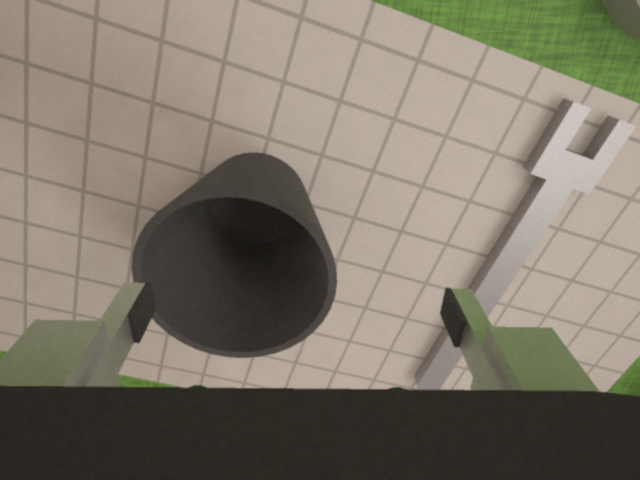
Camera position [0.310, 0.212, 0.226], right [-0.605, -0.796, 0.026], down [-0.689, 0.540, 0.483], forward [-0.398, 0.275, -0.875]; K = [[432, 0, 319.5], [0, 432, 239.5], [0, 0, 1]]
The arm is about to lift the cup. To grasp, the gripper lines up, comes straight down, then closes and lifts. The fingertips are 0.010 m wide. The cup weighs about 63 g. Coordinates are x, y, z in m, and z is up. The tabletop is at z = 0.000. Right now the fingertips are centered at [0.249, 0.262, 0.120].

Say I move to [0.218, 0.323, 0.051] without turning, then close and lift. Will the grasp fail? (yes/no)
yes

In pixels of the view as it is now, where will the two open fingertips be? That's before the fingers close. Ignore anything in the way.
[159, 314] and [331, 317]
